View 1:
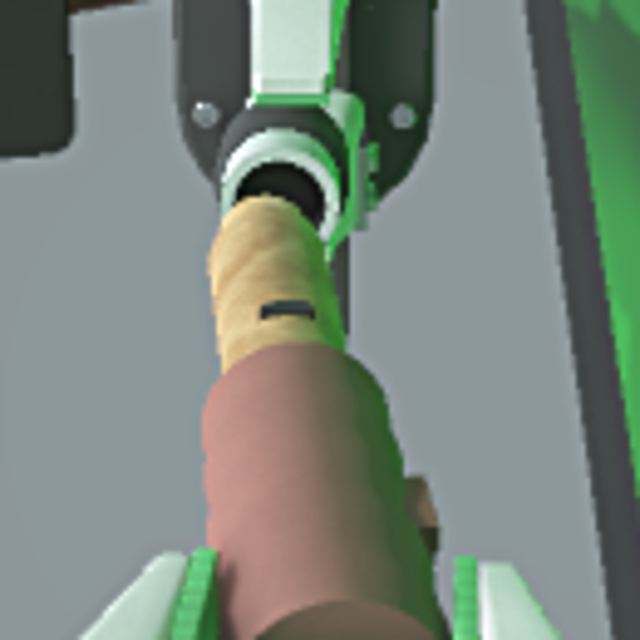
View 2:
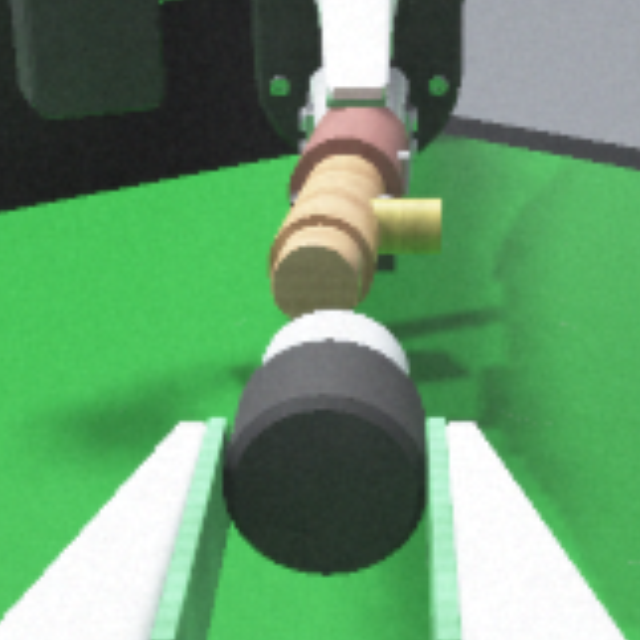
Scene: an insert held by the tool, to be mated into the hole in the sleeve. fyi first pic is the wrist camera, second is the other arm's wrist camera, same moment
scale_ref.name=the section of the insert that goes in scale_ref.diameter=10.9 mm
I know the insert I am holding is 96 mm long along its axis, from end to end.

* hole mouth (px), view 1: (279, 206)
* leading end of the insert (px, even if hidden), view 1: (264, 237)
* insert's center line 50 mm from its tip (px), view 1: (294, 419)
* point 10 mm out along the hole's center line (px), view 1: (277, 228)
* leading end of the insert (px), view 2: (314, 286)
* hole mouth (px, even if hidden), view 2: (335, 379)
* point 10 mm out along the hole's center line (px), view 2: (338, 341)
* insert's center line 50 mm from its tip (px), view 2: (344, 196)
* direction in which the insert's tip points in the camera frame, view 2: [-0.04, 0.29, -0.96]
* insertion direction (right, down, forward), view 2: [0.00, 0.38, -0.93]
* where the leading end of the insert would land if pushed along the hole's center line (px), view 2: (303, 370)
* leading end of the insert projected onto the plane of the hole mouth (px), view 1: (271, 181)
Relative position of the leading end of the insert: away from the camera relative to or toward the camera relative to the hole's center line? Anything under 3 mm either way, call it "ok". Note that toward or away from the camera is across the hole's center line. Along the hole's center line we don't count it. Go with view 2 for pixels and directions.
ok
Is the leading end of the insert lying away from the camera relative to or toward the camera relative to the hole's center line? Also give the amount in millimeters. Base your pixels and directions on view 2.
toward, 1 mm
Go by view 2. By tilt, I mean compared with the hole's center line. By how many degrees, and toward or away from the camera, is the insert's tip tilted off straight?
5 degrees, toward the camera.
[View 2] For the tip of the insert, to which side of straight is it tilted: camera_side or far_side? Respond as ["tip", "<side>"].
["tip", "camera_side"]
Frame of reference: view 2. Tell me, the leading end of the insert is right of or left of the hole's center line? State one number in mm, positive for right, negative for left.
-3
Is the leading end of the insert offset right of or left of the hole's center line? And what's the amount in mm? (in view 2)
left, 3 mm
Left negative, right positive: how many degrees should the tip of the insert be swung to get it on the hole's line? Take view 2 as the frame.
3°
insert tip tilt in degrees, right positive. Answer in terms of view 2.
-3
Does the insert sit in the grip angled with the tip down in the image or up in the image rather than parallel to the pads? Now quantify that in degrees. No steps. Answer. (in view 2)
up, 9°
